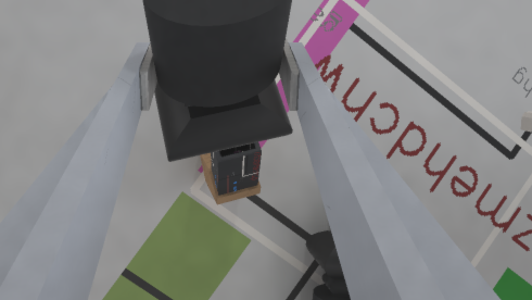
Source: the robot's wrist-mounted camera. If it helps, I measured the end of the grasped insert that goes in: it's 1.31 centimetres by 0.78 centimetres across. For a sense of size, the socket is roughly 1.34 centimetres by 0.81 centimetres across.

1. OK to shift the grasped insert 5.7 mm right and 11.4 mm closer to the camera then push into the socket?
Not yet. That move goes the wrong way. Tilt the grasped insert's tail end 2 degrees farther from the camera, pivoting on its tip. Shift the grasped insert 5.7 mm right and 11.4 mm farther from the camera. Then guide it straight in.

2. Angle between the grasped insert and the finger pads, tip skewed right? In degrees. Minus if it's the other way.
0

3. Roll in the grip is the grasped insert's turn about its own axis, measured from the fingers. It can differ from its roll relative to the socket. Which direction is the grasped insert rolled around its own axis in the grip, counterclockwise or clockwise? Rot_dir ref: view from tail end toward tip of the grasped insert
Counterclockwise

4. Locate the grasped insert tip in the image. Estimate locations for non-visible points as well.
(219, 139)

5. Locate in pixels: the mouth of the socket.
(235, 142)

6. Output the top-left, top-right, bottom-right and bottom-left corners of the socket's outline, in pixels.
(215, 137), (249, 129), (255, 147), (221, 156)

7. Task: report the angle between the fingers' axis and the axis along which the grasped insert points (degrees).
54

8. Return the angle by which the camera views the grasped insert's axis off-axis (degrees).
25

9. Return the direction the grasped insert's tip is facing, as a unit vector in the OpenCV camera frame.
[0.00, 0.57, 0.82]

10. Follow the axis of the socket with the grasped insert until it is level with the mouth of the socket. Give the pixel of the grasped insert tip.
(219, 170)

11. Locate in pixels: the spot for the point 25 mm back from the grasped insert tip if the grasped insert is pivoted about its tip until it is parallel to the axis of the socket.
(218, 99)

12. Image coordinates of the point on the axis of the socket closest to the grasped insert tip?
(236, 109)
